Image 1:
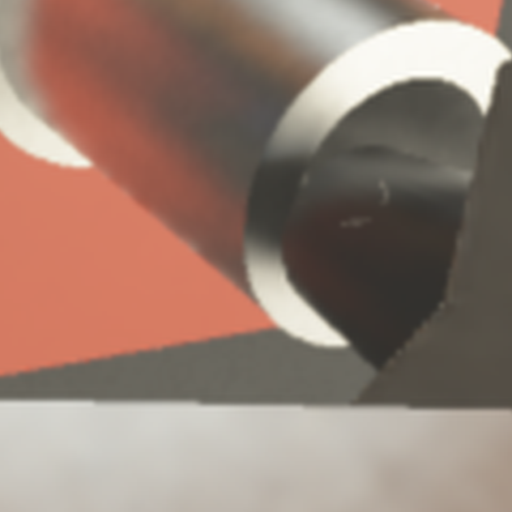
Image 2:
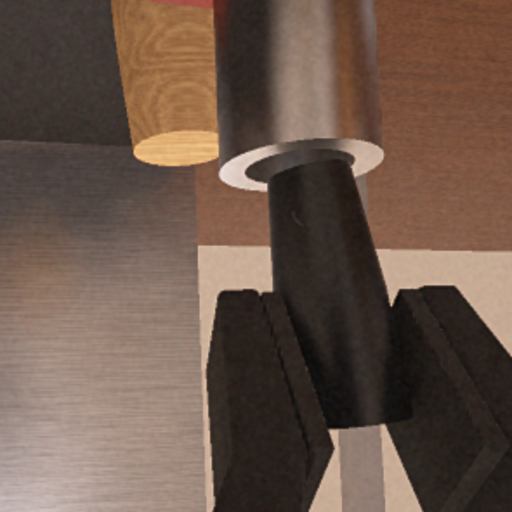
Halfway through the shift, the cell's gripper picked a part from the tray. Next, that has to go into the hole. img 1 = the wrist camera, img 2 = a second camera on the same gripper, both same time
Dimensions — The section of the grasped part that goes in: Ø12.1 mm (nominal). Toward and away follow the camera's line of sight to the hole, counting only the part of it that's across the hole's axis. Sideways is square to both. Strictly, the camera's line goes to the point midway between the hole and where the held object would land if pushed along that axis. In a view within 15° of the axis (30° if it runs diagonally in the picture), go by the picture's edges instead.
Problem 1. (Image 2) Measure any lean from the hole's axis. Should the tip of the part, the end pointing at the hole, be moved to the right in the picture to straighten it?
Yes
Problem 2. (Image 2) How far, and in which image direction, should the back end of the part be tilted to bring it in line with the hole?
6° to the left
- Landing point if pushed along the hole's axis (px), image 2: [307, 156]
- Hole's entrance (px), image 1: [397, 185]
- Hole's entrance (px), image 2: [298, 167]
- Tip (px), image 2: [307, 174]
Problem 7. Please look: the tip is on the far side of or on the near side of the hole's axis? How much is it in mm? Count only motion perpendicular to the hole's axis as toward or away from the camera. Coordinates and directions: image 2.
Near side, 4 mm
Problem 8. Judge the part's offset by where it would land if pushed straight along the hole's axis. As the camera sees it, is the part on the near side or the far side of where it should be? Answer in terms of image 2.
the near side
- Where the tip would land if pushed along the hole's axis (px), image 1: [336, 213]
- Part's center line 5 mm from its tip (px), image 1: [411, 261]
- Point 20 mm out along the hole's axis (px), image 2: [306, 331]
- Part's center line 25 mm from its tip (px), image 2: [344, 390]
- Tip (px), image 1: [358, 230]
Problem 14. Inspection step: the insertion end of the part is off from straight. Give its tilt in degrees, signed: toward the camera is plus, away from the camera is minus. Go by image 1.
-5°
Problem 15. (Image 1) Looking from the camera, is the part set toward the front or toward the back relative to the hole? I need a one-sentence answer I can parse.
It is set toward the front.
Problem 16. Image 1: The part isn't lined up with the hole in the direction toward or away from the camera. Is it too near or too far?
Too near
